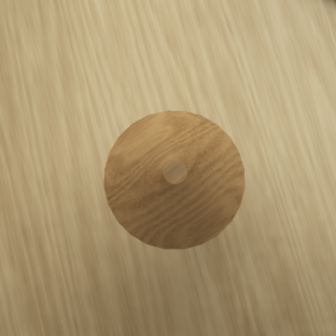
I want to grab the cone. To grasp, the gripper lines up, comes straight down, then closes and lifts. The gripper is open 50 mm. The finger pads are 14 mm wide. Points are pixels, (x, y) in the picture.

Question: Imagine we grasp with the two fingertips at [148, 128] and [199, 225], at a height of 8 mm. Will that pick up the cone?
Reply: No.
